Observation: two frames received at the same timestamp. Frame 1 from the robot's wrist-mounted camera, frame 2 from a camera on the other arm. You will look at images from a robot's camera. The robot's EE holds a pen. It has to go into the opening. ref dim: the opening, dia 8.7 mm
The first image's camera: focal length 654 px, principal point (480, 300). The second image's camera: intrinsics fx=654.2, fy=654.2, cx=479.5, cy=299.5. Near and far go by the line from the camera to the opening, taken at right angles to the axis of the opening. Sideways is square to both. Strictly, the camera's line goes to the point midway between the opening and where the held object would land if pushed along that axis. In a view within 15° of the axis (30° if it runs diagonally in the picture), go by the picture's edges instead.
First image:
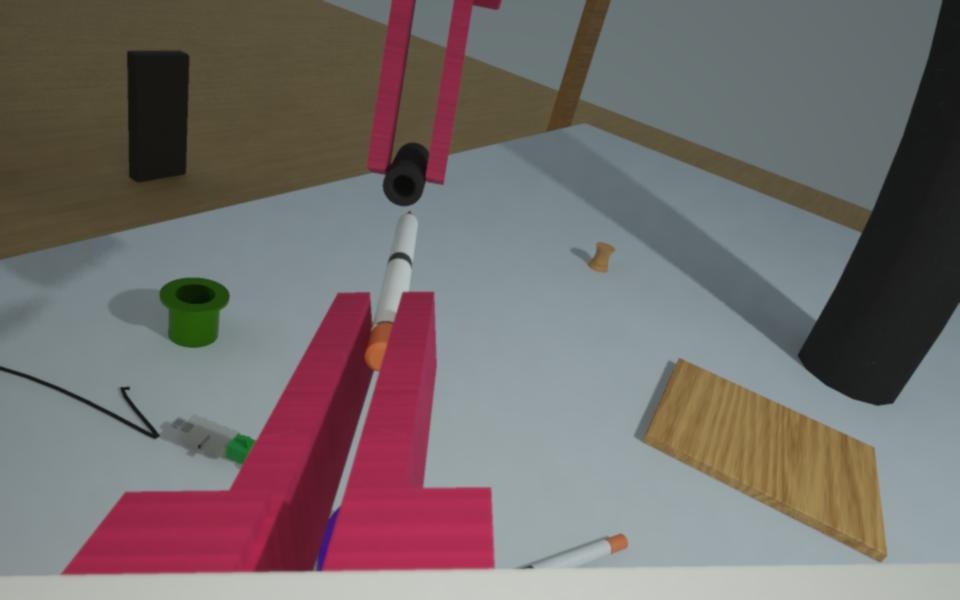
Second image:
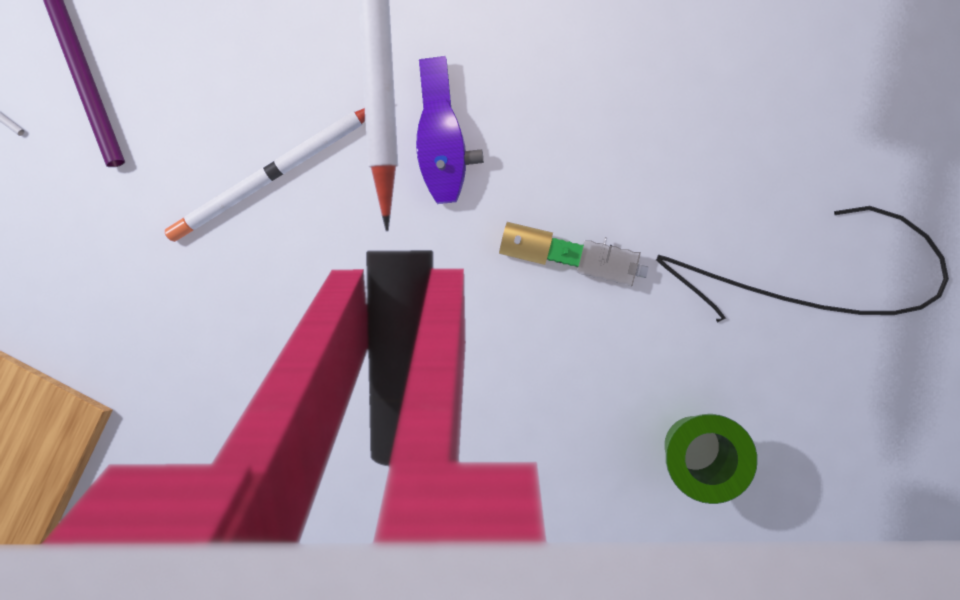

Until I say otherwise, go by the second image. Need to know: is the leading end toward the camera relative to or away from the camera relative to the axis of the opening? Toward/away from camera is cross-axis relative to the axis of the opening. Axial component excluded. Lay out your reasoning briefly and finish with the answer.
The second image: leading end at (387, 231), opening at (399, 250)
The first image: leading end at (409, 212), opening at (403, 186)
Let g be the gap along the axis, d the offset away from the second image's camera, and s the offset to the right in the second image
s ≈ -3.0 mm
In the second image it looks 4.6 mm out along the axis: 1.0 g = 4.6
In the first image it looks 7.8 mm out along the axis: 0.26 g + 0.9 d + 0.35 s = 7.8
Solving: g = 4.6 mm, d = 8.5 mm
So: Away
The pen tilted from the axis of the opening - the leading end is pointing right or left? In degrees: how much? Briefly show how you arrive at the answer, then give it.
Leading end at (387, 231)
30 mm back along its center line: (380, 106)
If it were straight, that would be at (384, 107)
The difference has a component of 4.6 px left
At about 4.18 px/mm, that's 4.6 / 4.18 = 1.1 mm
Its rear end leans asin(1.1 / 30) = 2° that way, so its leading end points right
So: Right, 2 degrees
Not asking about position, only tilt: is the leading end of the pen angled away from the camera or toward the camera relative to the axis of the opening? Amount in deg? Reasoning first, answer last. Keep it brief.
Leading end at (387, 231)
30 mm back along its center line: (380, 106)
If it were straight, that would be at (384, 107)
The difference has a component of 0.6 px toward the camera
At about 0.91 px/mm, that's 0.6 / 0.91 = 0.7 mm
Its rear end leans asin(0.7 / 30) = 1° that way, so its leading end points away from the camera
So: Away, 1 degree
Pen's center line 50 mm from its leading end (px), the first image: (401, 254)
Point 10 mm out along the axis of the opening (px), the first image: (400, 193)
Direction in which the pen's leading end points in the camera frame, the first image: [-0.05, -0.39, 0.92]
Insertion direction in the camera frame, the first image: [-0.01, -0.41, 0.91]
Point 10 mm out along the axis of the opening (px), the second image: (399, 207)
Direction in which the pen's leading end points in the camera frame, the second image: [0.04, 0.99, 0.10]
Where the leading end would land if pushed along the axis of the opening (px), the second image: (387, 250)
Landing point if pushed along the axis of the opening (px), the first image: (410, 208)
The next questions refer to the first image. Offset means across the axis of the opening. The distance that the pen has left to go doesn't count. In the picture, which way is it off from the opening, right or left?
right
